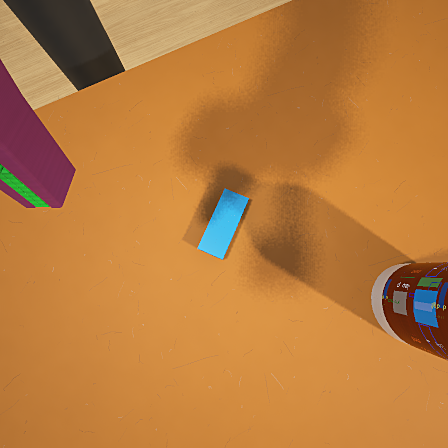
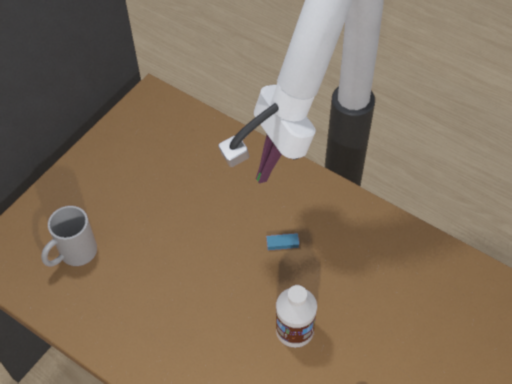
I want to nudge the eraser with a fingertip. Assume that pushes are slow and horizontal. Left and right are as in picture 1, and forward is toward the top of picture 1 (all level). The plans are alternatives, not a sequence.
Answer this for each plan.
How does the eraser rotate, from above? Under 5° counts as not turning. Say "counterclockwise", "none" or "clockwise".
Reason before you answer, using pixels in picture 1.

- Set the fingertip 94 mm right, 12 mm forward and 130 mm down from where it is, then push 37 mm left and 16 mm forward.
Center of mass: (223, 224)
Path: (263, 222) to (221, 205)
Looking along the push, its line passes 15 mm right of the center of mass.
Pushing on the right turns it counterclockwise.
Answer: counterclockwise

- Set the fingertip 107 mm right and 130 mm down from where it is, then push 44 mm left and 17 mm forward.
Center of mass: (223, 224)
Path: (279, 236) to (228, 218)
Looking along the push, its line passes 6 mm right of the center of mass.
Pushing on the right turns it counterclockwise.
Answer: counterclockwise
